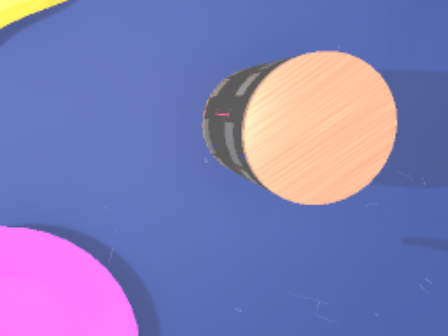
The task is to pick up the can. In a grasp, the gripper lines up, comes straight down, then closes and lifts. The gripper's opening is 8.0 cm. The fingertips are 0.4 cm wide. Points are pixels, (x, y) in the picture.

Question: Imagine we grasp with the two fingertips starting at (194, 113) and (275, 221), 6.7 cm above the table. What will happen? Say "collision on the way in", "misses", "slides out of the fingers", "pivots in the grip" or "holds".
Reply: slides out of the fingers
